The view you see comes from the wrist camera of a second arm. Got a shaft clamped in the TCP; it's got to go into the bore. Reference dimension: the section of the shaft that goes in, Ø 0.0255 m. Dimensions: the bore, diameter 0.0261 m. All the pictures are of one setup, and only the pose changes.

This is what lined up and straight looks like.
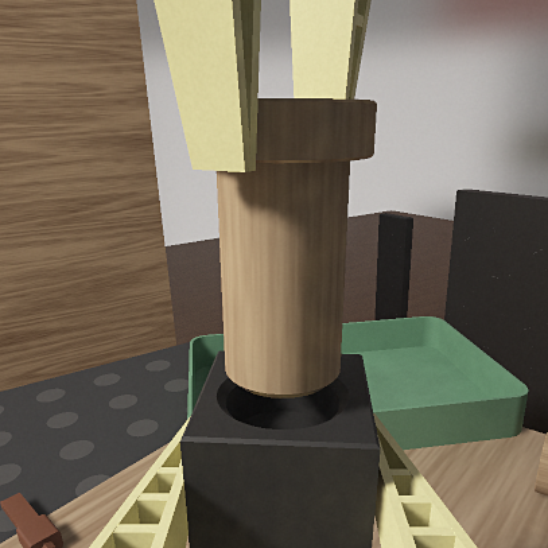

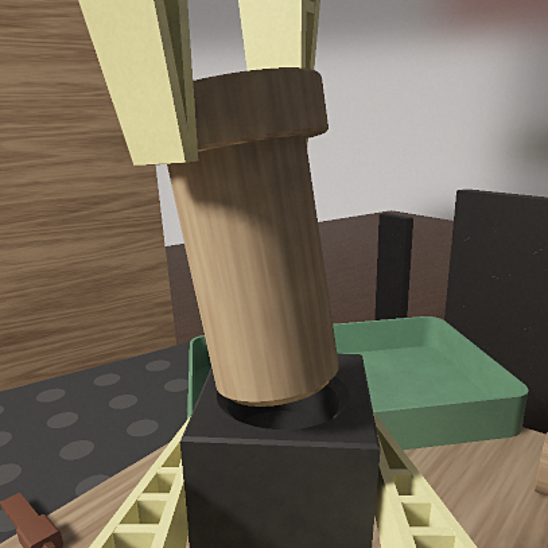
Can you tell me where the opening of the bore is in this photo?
[282, 392]

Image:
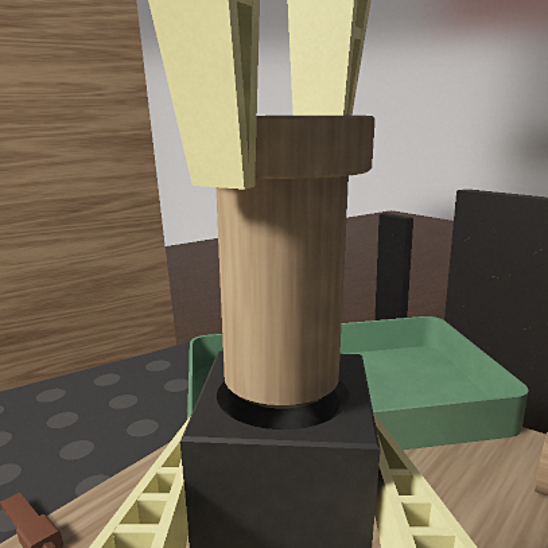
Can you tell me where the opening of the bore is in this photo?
[282, 392]

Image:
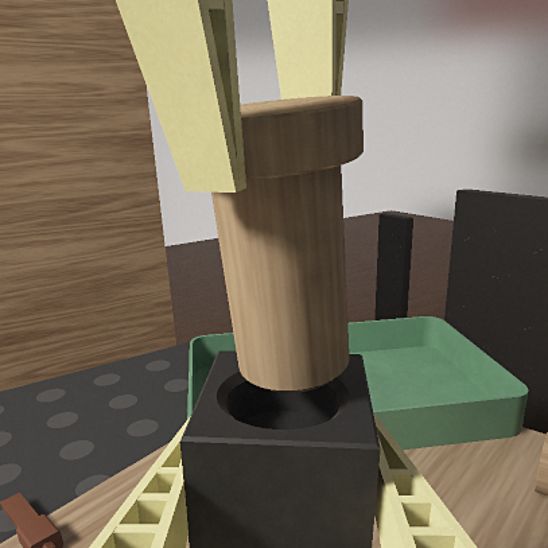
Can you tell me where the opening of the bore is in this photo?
[282, 392]

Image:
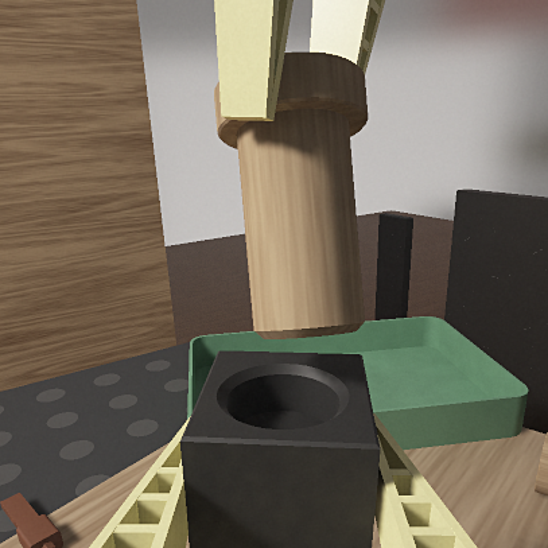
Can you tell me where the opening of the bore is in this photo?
[282, 392]

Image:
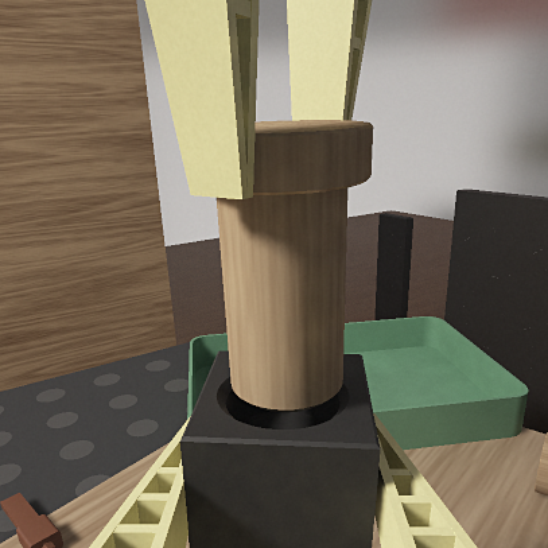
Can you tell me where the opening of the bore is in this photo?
[282, 392]

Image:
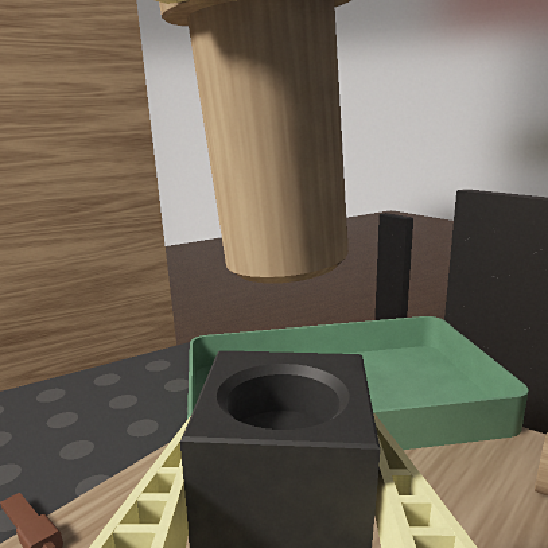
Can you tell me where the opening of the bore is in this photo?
[282, 392]
